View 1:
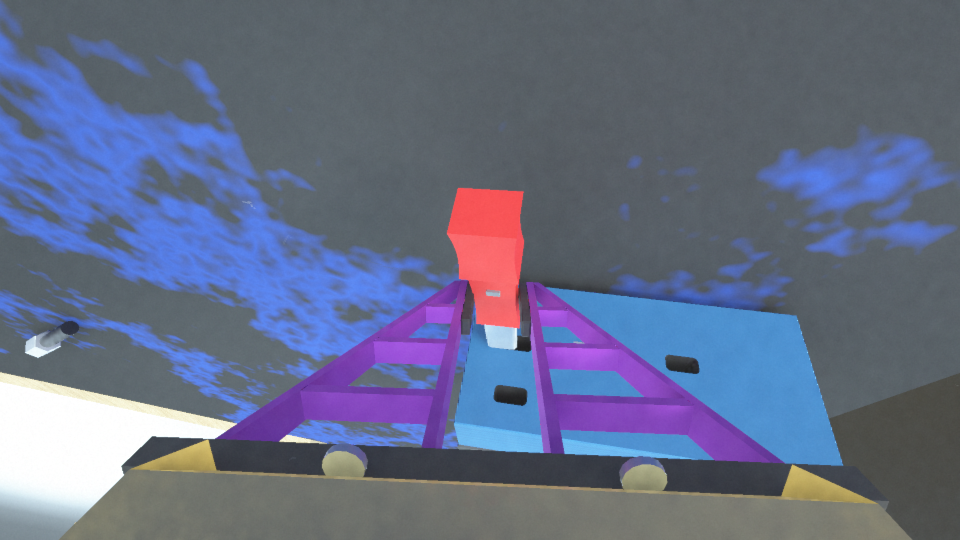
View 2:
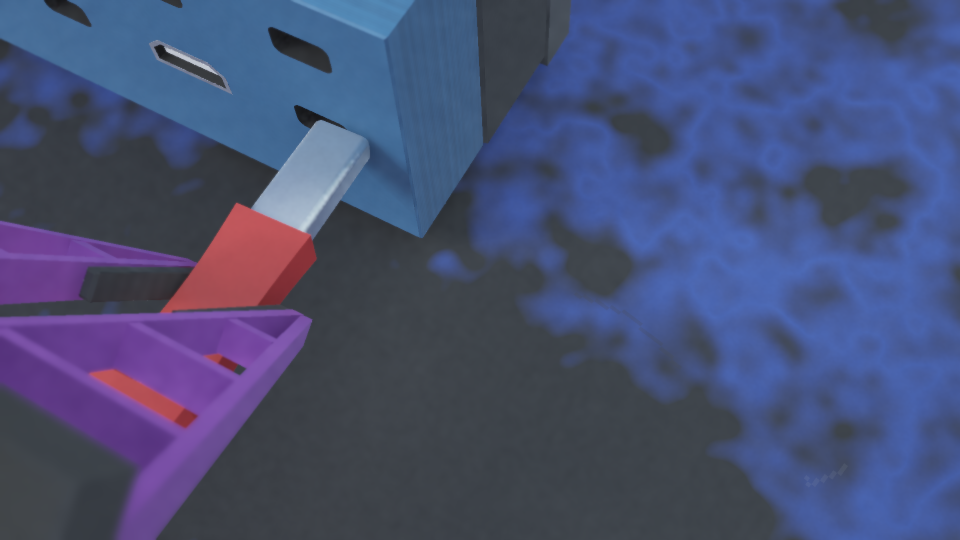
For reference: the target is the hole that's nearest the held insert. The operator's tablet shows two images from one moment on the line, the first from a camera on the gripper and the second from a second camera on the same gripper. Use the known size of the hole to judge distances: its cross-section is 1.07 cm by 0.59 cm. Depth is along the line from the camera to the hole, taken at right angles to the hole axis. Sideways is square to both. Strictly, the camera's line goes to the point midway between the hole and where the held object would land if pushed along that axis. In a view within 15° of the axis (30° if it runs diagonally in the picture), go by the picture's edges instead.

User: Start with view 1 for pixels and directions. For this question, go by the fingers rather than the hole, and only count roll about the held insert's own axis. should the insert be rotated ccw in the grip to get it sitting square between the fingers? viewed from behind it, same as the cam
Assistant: yes
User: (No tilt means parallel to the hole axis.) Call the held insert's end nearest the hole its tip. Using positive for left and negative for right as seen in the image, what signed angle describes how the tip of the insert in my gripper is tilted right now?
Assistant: -3°
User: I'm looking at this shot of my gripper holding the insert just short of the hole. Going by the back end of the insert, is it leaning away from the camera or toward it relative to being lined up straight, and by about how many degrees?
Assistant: Toward the camera, 5°
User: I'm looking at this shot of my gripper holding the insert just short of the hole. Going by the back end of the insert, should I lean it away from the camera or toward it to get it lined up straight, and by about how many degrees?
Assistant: Away from the camera, 5°
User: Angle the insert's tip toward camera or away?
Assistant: toward
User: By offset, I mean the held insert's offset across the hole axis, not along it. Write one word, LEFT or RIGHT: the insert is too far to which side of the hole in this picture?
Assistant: LEFT
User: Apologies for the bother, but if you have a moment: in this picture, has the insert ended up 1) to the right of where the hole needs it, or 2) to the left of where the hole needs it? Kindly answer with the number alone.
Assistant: 2
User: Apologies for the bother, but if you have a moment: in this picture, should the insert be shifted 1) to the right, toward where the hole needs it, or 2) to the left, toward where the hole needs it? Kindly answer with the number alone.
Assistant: 1
